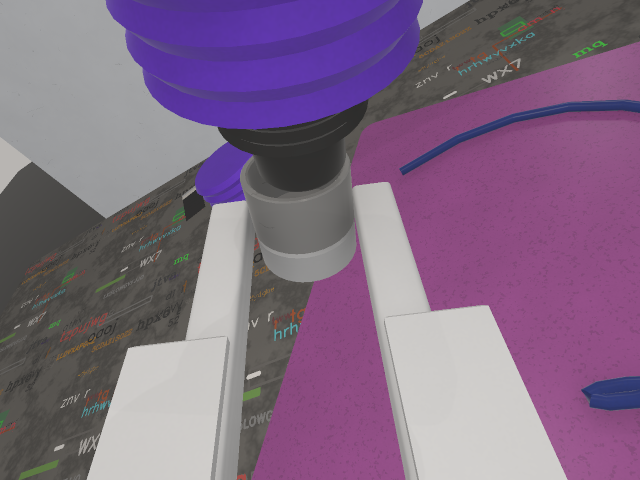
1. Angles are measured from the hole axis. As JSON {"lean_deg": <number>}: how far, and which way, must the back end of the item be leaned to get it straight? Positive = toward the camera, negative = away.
{"lean_deg": -11}
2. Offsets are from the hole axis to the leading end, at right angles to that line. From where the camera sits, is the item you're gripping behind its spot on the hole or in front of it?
In front
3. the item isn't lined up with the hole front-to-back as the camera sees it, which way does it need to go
back, away from the camera
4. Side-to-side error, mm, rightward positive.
2.3 mm
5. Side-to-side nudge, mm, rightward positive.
-2.3 mm
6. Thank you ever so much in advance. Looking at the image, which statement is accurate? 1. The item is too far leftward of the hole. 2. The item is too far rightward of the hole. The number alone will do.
2
